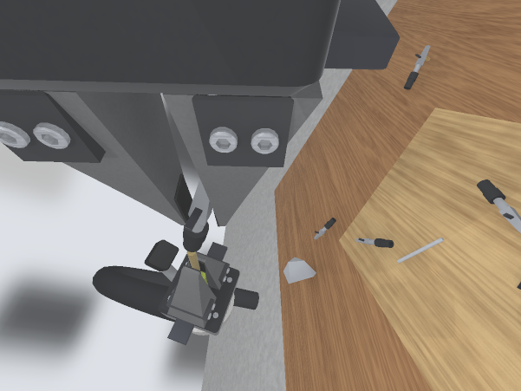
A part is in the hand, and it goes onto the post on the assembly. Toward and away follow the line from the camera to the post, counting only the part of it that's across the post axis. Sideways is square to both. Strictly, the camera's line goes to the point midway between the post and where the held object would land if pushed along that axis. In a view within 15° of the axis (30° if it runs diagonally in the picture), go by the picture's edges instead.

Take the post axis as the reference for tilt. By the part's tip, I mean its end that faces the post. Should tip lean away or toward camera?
toward
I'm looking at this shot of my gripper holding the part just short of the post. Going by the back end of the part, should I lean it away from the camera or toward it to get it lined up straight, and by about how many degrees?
Away from the camera, 5°
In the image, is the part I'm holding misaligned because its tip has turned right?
No
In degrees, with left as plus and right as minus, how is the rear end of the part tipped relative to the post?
-9°
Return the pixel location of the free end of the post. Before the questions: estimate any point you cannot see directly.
(191, 251)
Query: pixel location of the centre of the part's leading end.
(192, 243)
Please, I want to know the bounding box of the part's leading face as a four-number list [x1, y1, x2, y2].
[182, 235, 202, 252]
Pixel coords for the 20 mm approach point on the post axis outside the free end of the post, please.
(187, 238)
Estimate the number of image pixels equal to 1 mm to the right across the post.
1.7
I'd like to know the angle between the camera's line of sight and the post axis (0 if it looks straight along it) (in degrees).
22°
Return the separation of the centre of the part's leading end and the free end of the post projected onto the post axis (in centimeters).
0.9 cm
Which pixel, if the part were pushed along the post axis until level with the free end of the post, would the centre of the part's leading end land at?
(194, 249)
